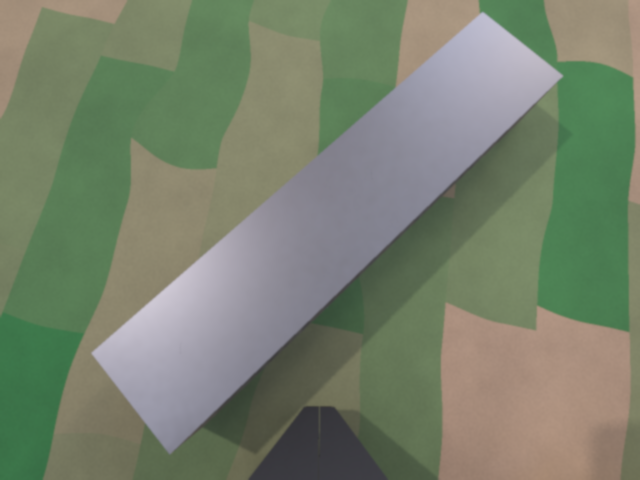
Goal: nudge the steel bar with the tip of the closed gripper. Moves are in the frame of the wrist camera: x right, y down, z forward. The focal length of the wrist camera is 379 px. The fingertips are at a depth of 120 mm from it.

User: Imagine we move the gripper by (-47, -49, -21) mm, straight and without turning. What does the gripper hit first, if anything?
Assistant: The steel bar

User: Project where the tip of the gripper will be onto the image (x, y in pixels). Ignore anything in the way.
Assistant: (139, 258)

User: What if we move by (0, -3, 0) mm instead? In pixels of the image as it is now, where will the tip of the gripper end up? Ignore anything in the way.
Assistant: (319, 400)

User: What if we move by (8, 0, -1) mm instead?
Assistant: (345, 411)
